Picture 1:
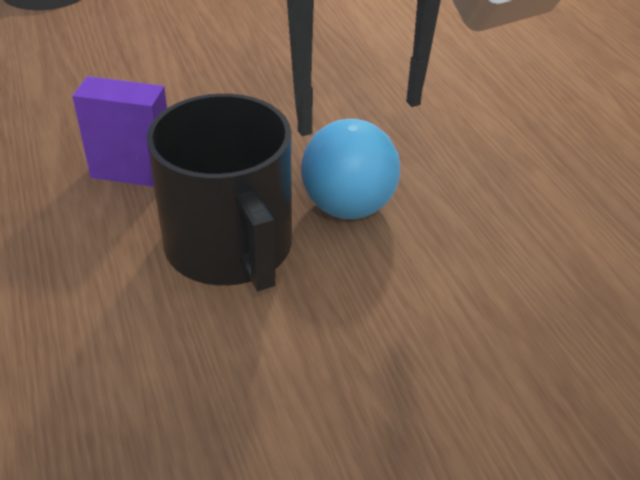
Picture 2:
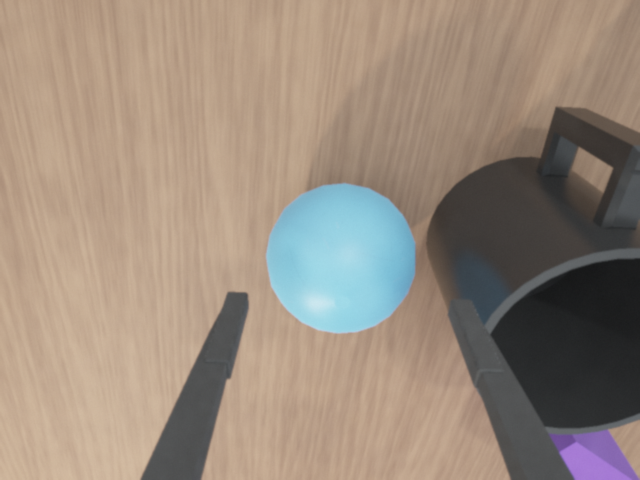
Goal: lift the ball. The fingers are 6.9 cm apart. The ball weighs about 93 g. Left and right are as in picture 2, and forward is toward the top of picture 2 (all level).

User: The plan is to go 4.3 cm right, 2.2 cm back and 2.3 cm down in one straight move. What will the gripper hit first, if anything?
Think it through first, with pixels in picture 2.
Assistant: Path of the gripper's tip: (348, 303) to (449, 313)
Height above the table: 8.2 cm to 5.9 cm
After 0.6 cm, a finger hits the mug at (484, 328).
Answer: The mug
